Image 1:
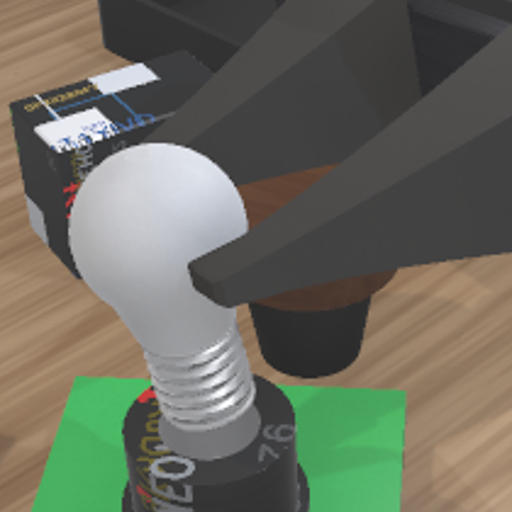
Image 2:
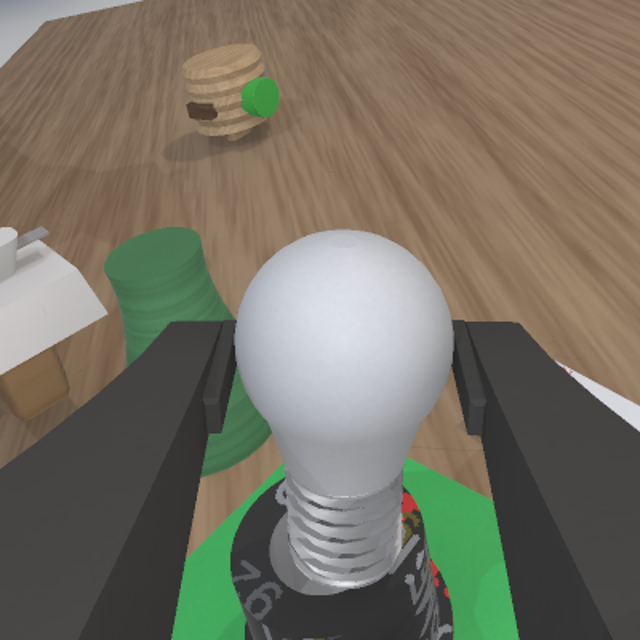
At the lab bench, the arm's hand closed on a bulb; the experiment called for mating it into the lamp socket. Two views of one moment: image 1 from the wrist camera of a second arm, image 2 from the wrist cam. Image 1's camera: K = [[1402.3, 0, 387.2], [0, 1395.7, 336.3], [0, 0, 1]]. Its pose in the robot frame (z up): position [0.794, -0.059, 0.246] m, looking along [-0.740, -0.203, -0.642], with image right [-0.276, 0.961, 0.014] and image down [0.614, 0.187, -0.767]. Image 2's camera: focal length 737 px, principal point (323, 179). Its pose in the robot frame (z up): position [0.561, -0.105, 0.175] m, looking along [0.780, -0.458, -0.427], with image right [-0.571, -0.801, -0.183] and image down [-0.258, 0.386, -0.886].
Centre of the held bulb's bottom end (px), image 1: (209, 402)
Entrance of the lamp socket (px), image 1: (209, 423)
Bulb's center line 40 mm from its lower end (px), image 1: (151, 205)
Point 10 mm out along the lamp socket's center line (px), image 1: (205, 380)
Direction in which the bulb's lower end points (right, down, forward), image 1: [0.16, 0.81, 0.57]
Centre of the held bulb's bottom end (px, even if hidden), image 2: (344, 542)
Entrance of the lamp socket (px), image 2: (326, 540)
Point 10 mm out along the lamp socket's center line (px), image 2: (314, 493)
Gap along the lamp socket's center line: 1.6 mm
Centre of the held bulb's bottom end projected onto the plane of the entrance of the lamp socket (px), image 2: (346, 550)
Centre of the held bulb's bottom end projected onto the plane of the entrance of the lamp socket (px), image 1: (210, 409)
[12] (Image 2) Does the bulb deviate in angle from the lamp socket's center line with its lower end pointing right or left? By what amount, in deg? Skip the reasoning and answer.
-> Left, 11 degrees
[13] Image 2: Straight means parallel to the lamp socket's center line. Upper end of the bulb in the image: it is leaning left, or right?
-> right
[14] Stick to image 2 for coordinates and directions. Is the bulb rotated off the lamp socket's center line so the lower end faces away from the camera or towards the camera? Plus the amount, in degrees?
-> Towards, 3 degrees
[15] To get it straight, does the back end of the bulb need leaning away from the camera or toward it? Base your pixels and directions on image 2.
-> Toward the camera
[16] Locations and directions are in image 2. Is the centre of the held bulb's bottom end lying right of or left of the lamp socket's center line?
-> Right
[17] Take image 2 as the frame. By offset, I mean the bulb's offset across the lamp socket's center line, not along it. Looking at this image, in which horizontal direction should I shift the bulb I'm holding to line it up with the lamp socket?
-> To the left.
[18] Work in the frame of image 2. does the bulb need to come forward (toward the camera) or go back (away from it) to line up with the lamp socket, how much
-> back, 2.6 mm
